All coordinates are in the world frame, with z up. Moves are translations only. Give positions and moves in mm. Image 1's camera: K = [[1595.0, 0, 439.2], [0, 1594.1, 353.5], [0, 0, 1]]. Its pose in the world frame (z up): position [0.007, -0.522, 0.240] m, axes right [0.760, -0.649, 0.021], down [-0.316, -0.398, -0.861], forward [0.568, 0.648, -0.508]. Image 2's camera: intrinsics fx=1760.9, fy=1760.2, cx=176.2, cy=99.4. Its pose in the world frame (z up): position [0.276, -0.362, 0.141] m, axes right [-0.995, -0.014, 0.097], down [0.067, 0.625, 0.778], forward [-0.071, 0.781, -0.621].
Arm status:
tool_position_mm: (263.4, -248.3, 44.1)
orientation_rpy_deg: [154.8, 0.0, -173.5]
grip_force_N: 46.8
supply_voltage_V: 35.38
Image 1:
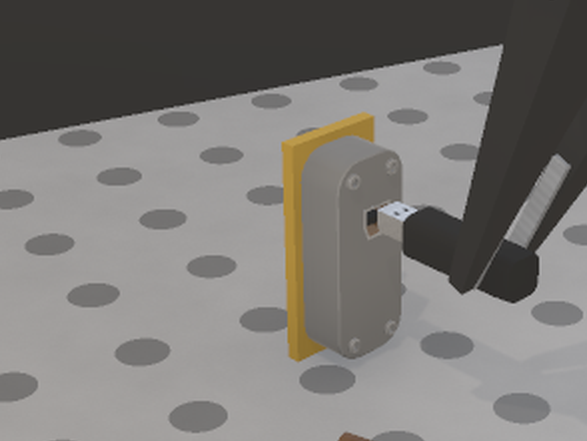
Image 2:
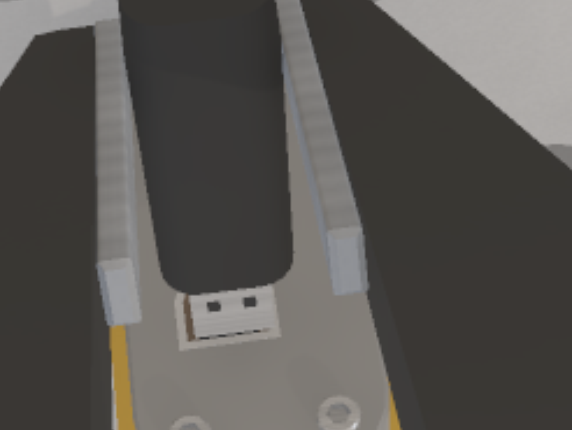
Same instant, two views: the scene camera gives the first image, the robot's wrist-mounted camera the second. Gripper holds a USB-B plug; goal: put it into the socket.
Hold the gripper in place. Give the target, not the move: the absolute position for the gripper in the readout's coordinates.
(263.4, -248.3, 44.1)
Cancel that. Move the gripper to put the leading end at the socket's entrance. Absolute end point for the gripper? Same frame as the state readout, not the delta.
(263.5, -243.8, 41.3)
